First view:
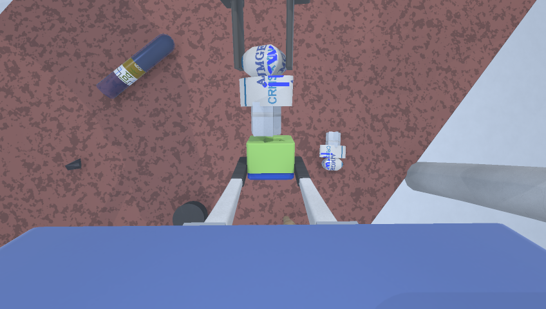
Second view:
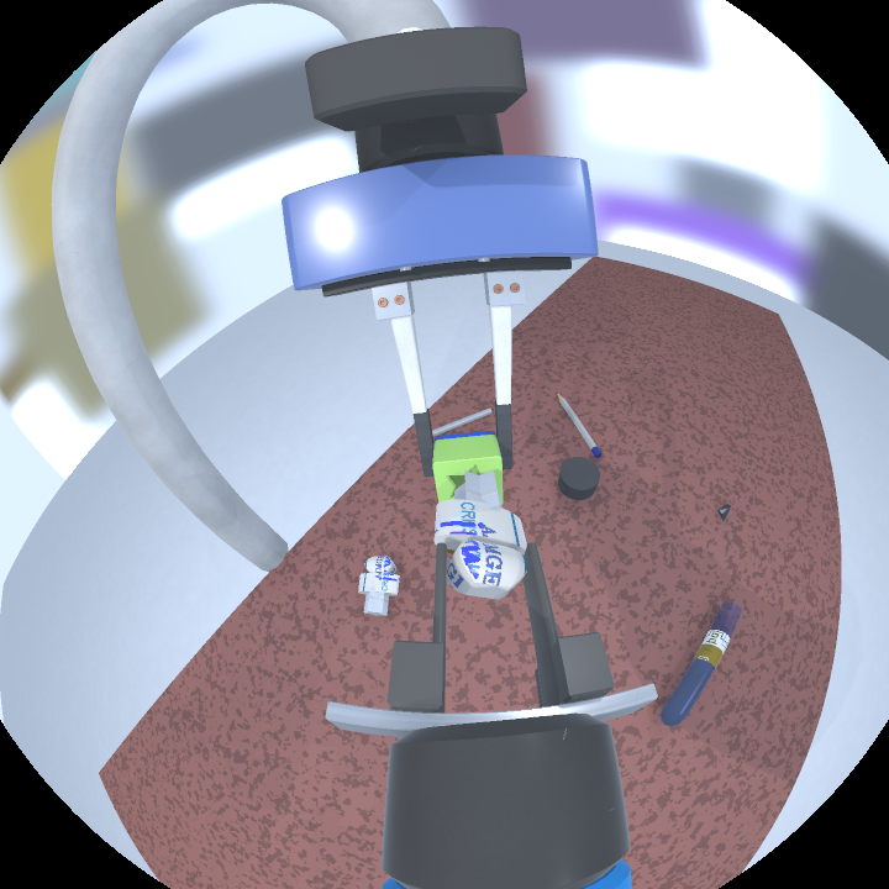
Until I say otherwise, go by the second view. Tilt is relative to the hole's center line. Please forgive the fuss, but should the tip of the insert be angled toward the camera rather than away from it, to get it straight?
No

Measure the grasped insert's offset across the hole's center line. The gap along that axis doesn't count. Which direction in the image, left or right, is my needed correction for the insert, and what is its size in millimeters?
Left, 4 mm

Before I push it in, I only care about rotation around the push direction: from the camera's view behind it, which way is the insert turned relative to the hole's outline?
Clockwise

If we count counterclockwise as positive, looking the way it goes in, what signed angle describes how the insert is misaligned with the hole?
-26°

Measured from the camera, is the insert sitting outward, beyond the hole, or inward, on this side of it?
Inward

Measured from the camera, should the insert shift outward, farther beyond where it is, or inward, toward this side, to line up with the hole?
Outward
